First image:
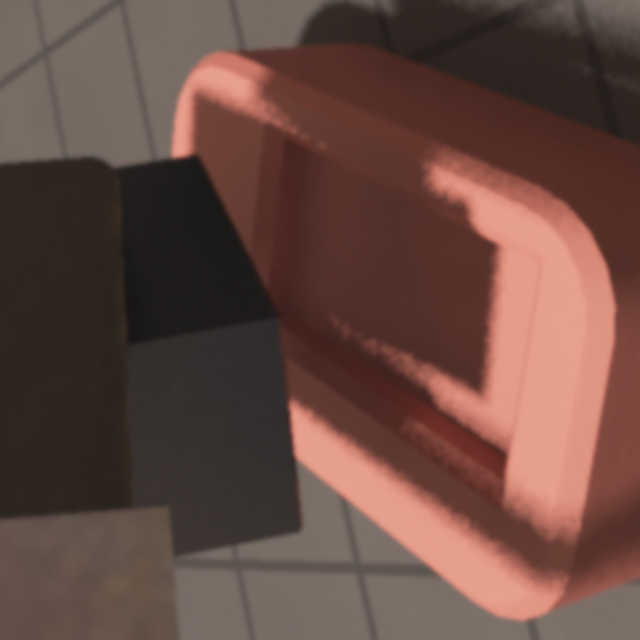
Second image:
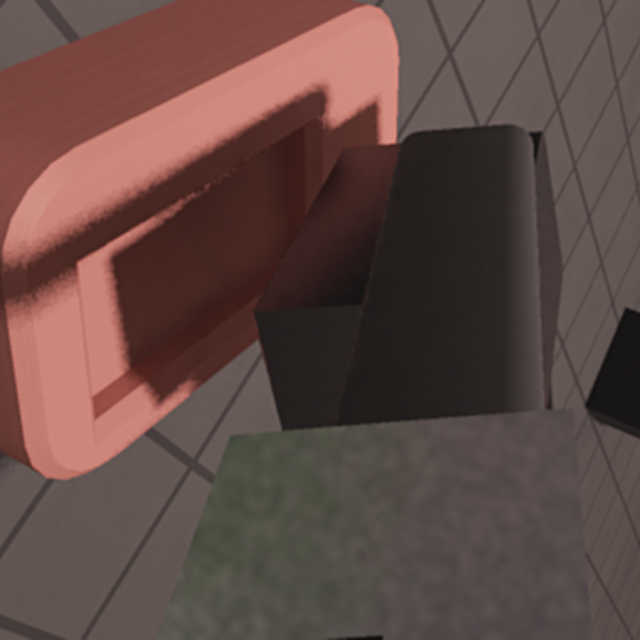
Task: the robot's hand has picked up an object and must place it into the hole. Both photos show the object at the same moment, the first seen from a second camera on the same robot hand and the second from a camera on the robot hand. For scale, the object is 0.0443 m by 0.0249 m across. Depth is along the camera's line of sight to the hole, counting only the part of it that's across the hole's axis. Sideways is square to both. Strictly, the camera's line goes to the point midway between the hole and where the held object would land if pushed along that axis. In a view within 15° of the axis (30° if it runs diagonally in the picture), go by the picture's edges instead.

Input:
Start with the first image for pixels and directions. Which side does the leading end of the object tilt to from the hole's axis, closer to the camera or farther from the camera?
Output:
closer

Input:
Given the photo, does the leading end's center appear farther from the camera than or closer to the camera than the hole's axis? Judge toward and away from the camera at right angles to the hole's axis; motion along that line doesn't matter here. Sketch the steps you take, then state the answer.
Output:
The first image: leading end at (246, 321), hole at (371, 295)
The second image: leading end at (319, 295), hole at (219, 265)
Let g be the gap along the axis, d the offset away from the first image's camera, and s the offset downward in the first image
s ≈ 0.3 mm
In the first image it looks 14.5 mm out along the axis: 0.78 g + 0.63 d = 14.5
In the second image it looks -1.6 mm across the axis (down is positive): -0.96 d - 0.28 s = -1.6
Solving: g = 17.3 mm, d = 1.6 mm
Answer: farther
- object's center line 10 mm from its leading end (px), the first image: (160, 337)
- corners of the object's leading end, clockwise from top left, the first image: (200, 157), (281, 318), (303, 525), (220, 323)
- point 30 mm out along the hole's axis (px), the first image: (159, 335)
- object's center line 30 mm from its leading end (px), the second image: (529, 281)
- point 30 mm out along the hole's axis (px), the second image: (389, 336)
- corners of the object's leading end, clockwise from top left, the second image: (342, 151), (369, 282), (292, 472), (251, 313)
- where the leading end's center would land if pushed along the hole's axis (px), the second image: (224, 255)
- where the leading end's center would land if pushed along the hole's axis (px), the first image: (364, 299)

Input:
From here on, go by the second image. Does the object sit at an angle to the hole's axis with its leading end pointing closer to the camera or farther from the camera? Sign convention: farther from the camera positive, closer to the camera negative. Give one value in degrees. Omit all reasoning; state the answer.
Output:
-8

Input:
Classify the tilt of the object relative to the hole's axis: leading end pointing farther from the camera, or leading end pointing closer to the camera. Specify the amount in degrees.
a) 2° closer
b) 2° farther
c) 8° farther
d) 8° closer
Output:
d
